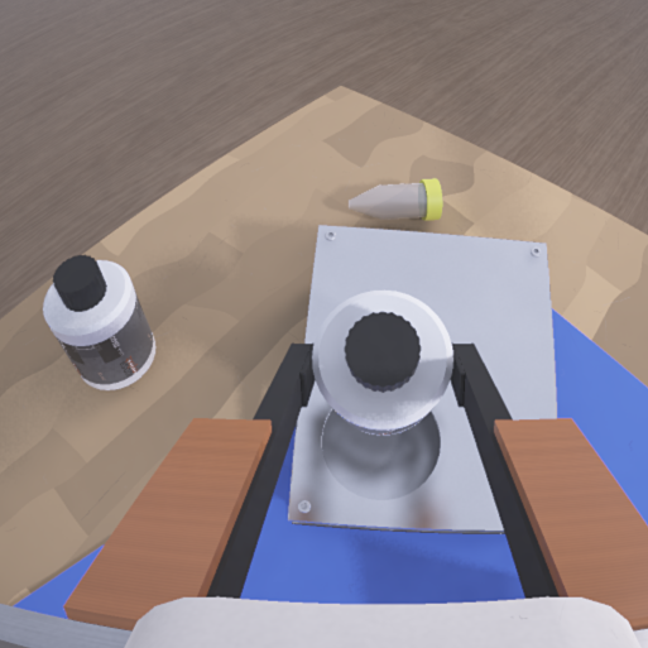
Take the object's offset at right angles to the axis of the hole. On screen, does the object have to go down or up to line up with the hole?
Down
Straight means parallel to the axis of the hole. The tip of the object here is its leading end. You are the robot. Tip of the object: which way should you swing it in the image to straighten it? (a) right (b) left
b
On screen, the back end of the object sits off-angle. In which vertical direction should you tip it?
Up
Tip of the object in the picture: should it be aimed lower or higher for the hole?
lower
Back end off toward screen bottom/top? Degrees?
Toward screen bottom, 9°
